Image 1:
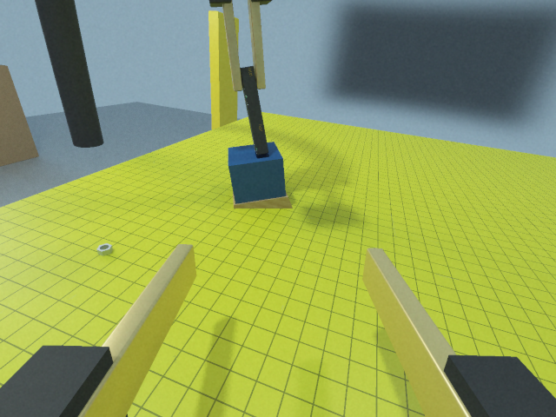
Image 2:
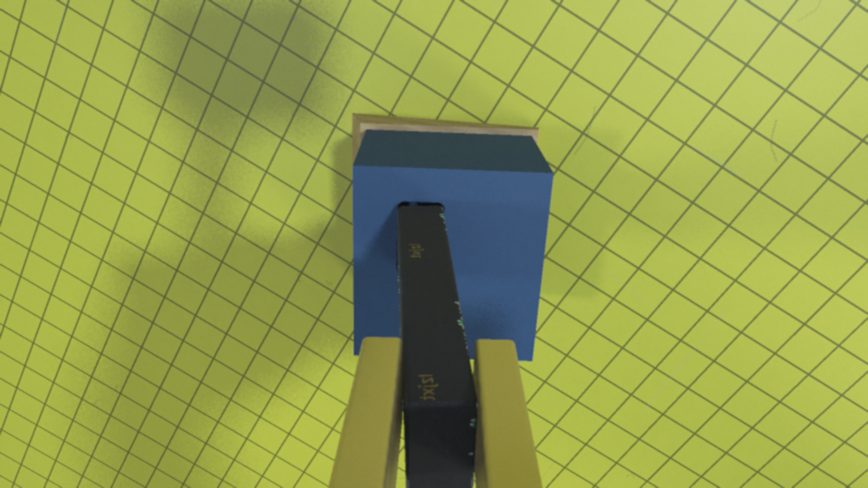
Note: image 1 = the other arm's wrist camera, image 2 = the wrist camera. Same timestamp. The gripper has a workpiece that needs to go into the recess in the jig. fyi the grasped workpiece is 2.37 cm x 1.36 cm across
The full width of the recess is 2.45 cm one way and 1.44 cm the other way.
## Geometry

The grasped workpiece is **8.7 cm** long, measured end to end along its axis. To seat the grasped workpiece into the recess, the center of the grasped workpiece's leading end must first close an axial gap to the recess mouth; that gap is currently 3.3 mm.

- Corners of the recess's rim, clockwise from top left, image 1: (254, 151), (266, 150), (269, 156), (256, 158)

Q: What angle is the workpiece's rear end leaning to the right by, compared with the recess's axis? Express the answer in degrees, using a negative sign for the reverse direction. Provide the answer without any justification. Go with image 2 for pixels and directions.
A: +4
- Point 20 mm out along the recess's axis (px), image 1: (260, 137)

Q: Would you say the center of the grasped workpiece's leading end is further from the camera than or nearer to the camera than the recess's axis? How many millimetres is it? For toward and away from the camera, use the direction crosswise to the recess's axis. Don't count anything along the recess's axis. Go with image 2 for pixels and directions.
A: Nearer, 1 mm

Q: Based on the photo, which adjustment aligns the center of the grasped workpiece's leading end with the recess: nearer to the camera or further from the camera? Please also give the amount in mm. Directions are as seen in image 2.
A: Further, 1 mm
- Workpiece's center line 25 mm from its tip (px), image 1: (257, 129)
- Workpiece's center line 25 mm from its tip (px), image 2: (424, 282)
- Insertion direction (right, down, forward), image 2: [-0.01, -0.39, 0.92]

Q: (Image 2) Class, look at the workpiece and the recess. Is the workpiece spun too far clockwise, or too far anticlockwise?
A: anticlockwise

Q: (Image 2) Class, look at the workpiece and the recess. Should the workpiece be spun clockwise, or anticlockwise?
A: clockwise

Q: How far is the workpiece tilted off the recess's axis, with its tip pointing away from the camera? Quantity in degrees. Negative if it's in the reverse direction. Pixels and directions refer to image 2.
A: -5
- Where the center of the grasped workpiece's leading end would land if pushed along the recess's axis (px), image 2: (420, 236)
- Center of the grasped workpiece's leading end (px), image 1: (261, 151)
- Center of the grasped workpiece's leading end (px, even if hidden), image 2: (420, 240)
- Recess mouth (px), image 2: (419, 239)
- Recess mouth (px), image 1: (262, 154)
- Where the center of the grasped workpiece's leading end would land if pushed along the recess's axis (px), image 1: (262, 154)

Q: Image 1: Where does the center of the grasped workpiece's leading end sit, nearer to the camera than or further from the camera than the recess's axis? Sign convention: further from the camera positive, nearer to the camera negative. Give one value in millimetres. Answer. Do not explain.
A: -1
